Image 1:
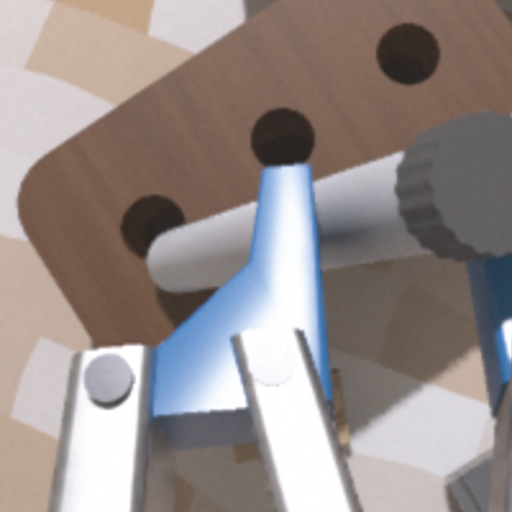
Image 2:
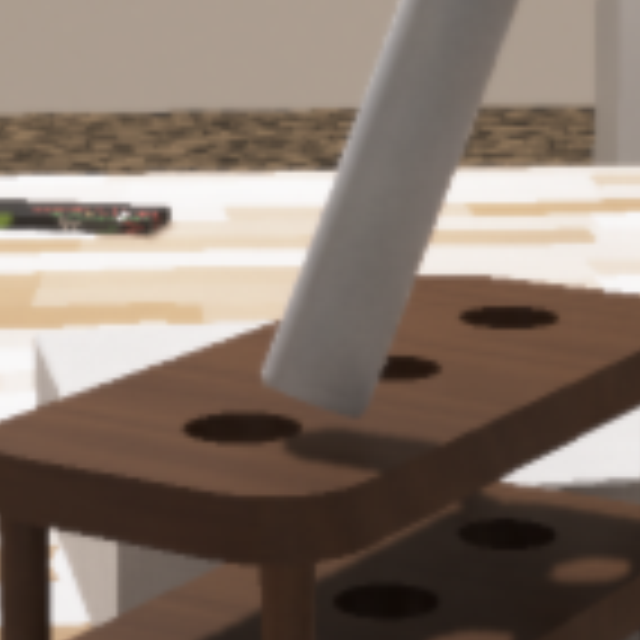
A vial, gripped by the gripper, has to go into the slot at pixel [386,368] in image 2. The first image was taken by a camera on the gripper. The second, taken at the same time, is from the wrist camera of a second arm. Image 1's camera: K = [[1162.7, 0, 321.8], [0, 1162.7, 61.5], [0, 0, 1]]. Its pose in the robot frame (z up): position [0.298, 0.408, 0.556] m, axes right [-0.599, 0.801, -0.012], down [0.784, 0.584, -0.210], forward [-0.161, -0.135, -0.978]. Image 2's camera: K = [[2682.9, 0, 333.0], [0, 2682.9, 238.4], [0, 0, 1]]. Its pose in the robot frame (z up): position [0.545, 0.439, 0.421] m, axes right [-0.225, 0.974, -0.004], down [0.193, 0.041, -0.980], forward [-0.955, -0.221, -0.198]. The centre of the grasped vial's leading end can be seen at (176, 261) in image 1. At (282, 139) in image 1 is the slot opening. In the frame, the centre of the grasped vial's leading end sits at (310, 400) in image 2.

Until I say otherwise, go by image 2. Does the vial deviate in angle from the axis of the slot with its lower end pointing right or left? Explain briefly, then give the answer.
Lower end at (310, 400)
30 mm back along its center line: (422, 101)
If it were straight, that would be at (308, 83)
The difference has a component of 113.7 px right
At about 10.78 px/mm, that's 113.7 / 10.78 = 10.5 mm
Its top leans asin(10.5 / 30) = 20° that way, so its lower end points left
So: left
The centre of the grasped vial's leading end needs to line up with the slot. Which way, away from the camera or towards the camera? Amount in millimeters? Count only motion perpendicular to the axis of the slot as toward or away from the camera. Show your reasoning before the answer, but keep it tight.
Lower end at (310, 400), slot at (386, 368)
Gap along the axis ≈ 3.6 mm
Pushed straight in, it lands at (310, 437)
Its miss has a component of 69.3 px towards the camera
Scale that way ≈ 2.59 px/mm
Offset = 69.3 / 2.59 = 26.8 mm
So: away, 26.8 mm
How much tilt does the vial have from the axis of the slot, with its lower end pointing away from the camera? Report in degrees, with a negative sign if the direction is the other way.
-12
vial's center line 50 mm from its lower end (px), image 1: (281, 235)
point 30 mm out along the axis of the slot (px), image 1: (273, 110)
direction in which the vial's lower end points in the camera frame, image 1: [-0.39, 0.22, 0.89]
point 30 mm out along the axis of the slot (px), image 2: (386, 81)
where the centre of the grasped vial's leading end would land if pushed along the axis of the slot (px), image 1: (179, 262)
